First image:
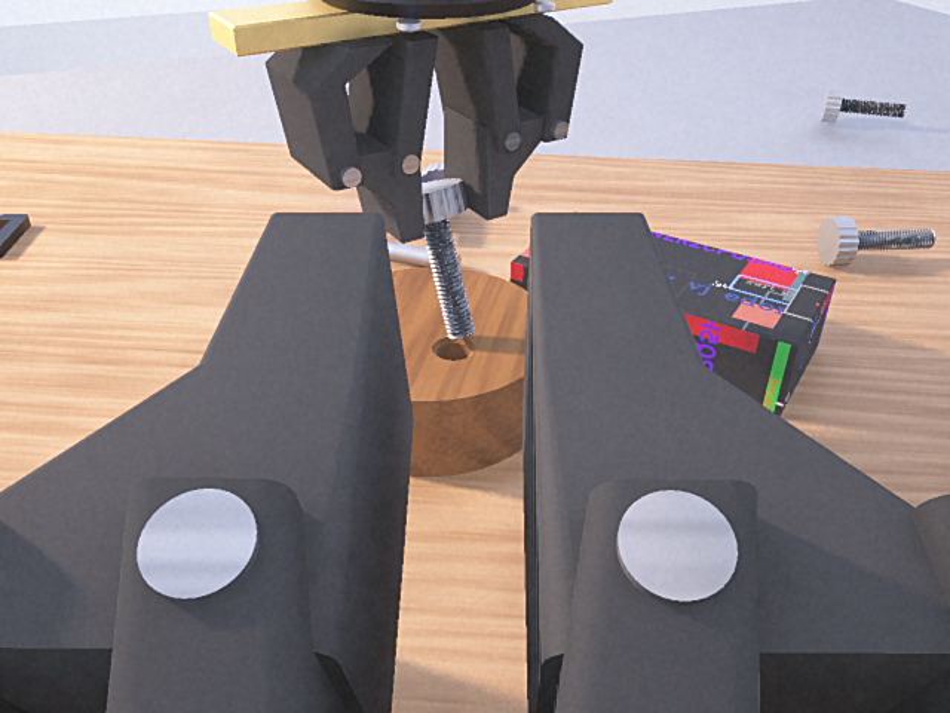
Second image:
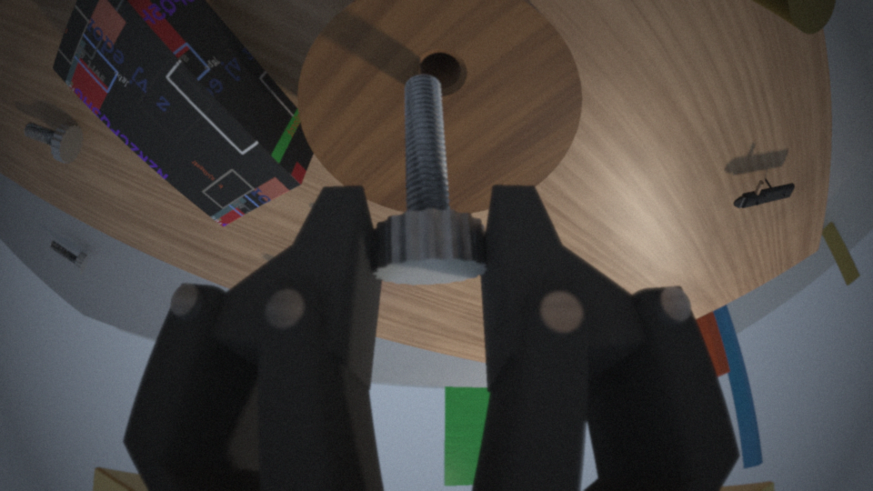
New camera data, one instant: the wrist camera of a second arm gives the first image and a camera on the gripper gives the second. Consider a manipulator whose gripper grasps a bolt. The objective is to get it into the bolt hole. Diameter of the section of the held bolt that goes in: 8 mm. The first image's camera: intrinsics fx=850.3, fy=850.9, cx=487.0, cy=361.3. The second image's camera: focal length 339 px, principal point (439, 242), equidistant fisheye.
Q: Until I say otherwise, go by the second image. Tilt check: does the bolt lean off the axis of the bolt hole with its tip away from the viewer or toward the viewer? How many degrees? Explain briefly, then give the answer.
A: If it were straight, the bolt would be seen about 27° from end-on
It's seen about 45° from end-on
Its back end leans 45 - 27 = 18° away from the viewer, so its tip points toward the viewer
So: 18° toward

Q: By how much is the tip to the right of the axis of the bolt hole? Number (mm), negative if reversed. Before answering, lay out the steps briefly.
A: Tip at (422, 85), bolt hole at (439, 73)
Gap along the axis ≈ 2.4 mm
Pushed straight in, it lands at (423, 81)
Its miss has a component of 16.1 px to the left
Scale that way ≈ 4.46 px/mm
Offset = 16.1 / 4.46 = 3.6 mm
So: -3.6

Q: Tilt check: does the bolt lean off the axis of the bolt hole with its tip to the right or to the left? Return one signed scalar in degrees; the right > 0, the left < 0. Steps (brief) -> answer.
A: Tip at (422, 85)
30 mm back along its center line: (427, 208)
If it were straight, that would be at (413, 175)
The difference has a component of 15.2 px to the right
At about 6.03 px/mm, that's 15.2 / 6.03 = 2.5 mm
Its back end leans asin(2.5 / 30) = 5° that way, so its tip points to the left
So: -5

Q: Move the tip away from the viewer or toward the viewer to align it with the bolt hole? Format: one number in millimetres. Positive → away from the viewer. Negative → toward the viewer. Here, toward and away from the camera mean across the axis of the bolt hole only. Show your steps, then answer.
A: The second image: tip at (422, 85), bolt hole at (439, 73)
The first image: tip at (461, 334), bolt hole at (453, 348)
Let g be the gap along the axis, d the offset away from the second image's camera, and s the offset to the right in the second image
s ≈ -3.6 mm
In the second image it looks 2.8 mm out along the axis: 0.43 g + 0.9 d + 0.05 s = 2.8
In the first image it looks 3.9 mm out along the axis: 0.83 g + 0.5 d - 0.25 s = 3.9
Solving: g = 2.3 mm, d = 2.2 mm
So: -2.2
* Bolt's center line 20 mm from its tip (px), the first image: (445, 266)
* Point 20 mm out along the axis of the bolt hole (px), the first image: (452, 285)
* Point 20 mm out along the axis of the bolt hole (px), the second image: (438, 121)
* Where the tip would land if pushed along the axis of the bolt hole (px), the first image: (461, 341)
